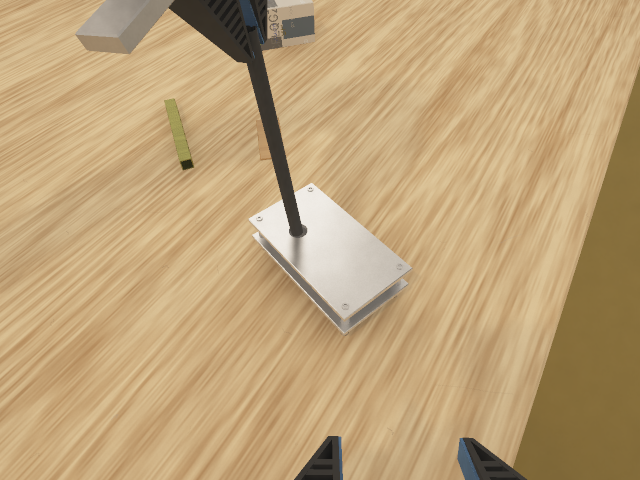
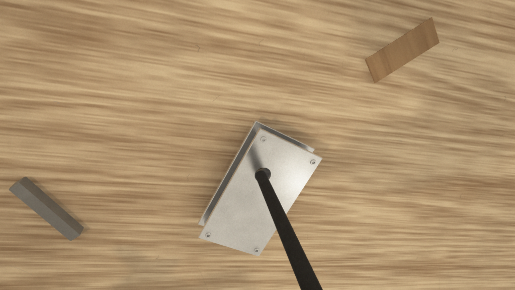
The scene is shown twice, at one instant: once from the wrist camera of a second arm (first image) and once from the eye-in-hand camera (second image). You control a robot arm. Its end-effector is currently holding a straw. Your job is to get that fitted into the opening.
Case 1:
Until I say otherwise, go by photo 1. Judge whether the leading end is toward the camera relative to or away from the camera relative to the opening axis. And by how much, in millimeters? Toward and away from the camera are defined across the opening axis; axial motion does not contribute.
Toward, 1 mm
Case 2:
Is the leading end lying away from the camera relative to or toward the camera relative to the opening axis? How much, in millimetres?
Toward, 1 mm
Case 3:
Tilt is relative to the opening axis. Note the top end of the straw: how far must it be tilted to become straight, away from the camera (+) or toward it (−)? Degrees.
-2°
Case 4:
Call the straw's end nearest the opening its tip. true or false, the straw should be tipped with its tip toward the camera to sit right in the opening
false
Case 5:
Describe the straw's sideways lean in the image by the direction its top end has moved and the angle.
Left, 5°
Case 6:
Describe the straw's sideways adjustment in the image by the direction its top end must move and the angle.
Right, 5°
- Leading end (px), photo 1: [297, 231]
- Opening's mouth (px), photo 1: [298, 230]
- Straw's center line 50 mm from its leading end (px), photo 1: [282, 170]
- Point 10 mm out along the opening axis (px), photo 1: [297, 220]
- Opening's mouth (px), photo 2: [262, 175]
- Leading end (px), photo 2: [260, 175]
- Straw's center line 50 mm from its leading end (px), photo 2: [276, 210]
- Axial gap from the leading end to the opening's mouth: 1 mm
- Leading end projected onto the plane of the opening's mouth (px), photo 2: [260, 175]
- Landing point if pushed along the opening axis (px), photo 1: [297, 232]
